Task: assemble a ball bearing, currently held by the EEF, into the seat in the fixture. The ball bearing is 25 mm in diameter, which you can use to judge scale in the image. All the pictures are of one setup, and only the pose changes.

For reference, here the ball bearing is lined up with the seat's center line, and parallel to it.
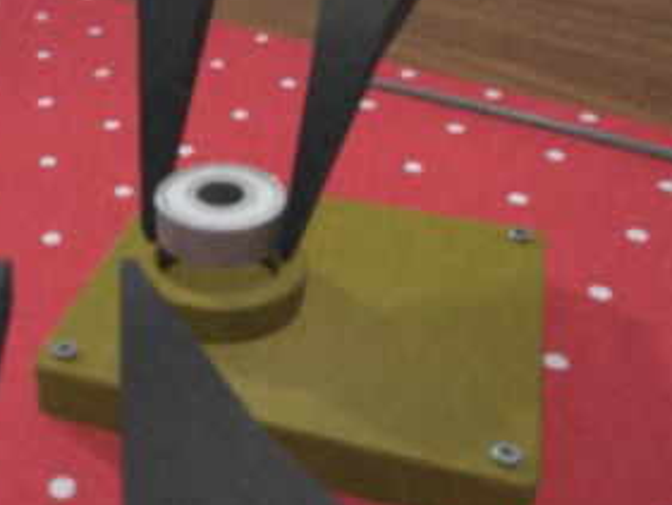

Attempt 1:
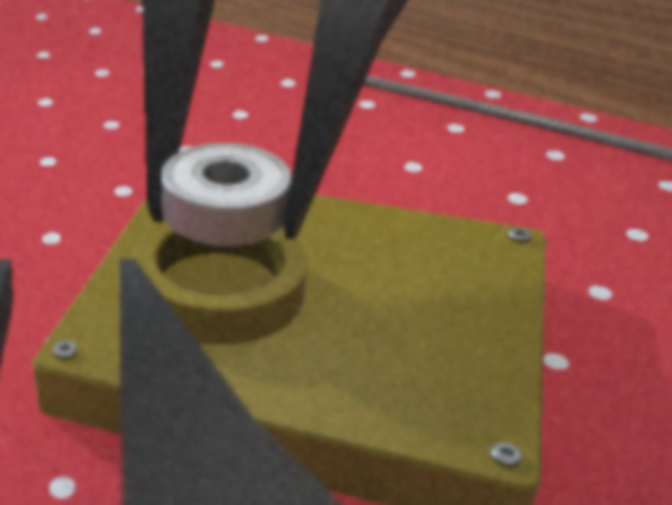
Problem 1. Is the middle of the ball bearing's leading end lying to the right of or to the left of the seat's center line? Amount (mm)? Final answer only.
0.8 mm right
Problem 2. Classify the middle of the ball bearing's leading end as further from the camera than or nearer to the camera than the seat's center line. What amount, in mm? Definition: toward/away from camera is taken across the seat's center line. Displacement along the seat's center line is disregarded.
4.5 mm further
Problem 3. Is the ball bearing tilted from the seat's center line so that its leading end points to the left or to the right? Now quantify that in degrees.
1° left
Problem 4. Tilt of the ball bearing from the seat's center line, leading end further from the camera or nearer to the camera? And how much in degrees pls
0°
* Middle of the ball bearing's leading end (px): (224, 210)
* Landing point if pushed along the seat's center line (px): (223, 242)
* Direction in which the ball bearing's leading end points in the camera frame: [0.03, 0.81, 0.59]
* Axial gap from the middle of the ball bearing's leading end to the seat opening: 7.9 mm

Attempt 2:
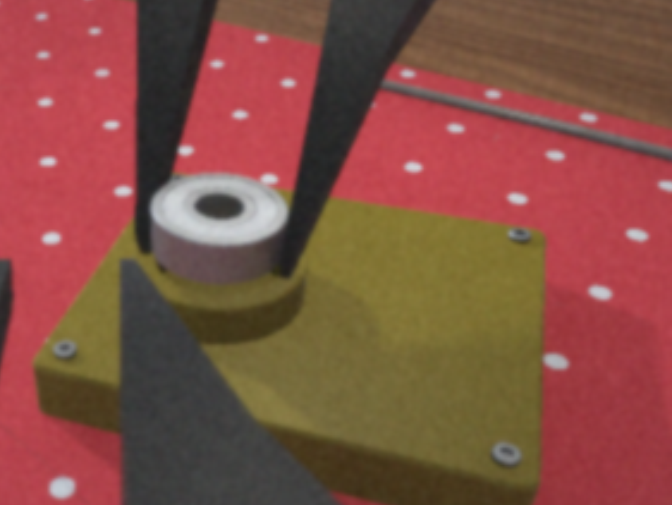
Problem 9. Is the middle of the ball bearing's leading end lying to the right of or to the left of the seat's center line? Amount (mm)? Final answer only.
0.5 mm left
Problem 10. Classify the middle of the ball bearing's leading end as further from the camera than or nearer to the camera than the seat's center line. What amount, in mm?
7.8 mm nearer
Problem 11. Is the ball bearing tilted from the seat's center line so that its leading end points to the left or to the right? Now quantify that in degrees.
2° left
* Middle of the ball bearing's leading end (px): (216, 244)
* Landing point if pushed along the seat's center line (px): (216, 278)
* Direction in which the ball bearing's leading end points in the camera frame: [0.01, 0.81, 0.59]
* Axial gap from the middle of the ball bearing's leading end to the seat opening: 7.8 mm

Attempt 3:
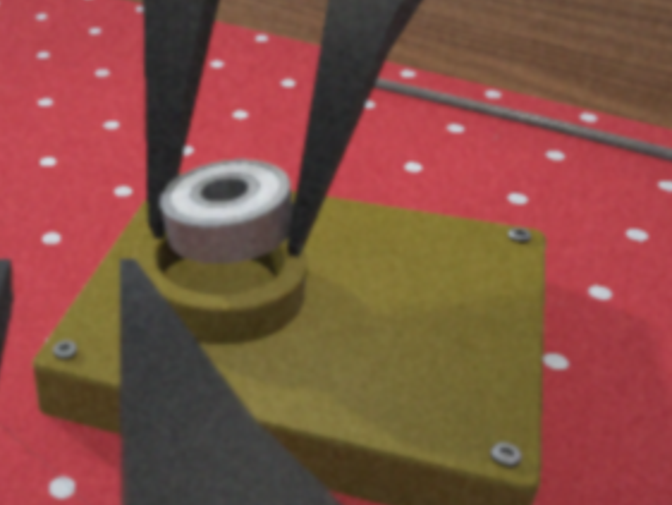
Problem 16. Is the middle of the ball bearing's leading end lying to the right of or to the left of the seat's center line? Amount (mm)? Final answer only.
2.0 mm right
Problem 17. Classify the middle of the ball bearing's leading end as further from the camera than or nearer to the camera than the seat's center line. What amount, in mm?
0.4 mm further
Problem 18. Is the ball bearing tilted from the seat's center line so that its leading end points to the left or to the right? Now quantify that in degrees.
9° right
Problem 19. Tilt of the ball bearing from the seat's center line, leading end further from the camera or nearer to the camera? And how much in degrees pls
2° nearer
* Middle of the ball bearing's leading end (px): (230, 227)
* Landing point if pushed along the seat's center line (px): (229, 254)
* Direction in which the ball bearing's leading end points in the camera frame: [0.20, 0.82, 0.53]
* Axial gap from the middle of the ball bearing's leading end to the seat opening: 6.4 mm

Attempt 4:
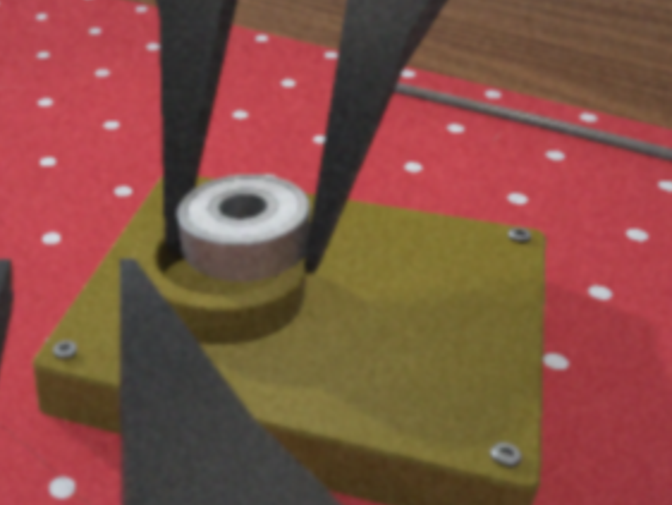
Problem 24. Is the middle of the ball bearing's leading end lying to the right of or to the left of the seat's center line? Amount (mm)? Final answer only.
5.1 mm right
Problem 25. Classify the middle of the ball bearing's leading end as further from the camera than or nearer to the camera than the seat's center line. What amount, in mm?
0.8 mm nearer
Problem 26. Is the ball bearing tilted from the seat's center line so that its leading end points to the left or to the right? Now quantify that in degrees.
5° right
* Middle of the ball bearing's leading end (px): (245, 243)
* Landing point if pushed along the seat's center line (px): (244, 258)
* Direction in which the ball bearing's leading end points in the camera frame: [0.14, 0.81, 0.57]
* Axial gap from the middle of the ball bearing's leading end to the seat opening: 3.7 mm
